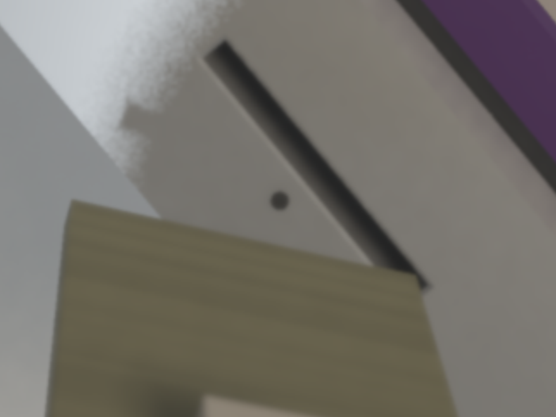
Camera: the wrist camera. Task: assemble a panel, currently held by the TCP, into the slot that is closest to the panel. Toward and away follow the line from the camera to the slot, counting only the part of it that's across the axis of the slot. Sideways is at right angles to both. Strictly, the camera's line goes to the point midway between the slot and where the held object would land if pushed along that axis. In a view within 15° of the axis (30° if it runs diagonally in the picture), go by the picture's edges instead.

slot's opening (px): (315, 172)
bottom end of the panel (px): (242, 250)
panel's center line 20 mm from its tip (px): (256, 377)
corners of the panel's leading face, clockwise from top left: (71, 197), (415, 274), (405, 299), (64, 224)
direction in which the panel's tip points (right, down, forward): [-0.08, -0.37, 0.93]
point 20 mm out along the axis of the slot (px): (294, 222)

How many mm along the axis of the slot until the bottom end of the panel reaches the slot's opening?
Hard to tell when looking along the axis: roughly 5 to 22 mm. A look from the side would settle it.
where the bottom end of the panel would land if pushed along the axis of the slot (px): (269, 197)
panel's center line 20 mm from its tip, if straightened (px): (207, 319)

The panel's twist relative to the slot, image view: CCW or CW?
CCW

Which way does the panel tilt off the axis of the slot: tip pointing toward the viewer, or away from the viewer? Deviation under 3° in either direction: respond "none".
toward

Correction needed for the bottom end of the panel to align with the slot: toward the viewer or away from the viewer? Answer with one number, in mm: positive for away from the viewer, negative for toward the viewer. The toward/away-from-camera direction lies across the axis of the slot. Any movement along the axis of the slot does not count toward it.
-4.6

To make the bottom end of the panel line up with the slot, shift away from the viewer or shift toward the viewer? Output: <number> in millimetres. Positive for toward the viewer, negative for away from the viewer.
4.6

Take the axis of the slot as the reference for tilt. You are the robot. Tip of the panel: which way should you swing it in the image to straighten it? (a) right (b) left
a

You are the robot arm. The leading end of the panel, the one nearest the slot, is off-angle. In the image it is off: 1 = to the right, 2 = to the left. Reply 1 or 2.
2
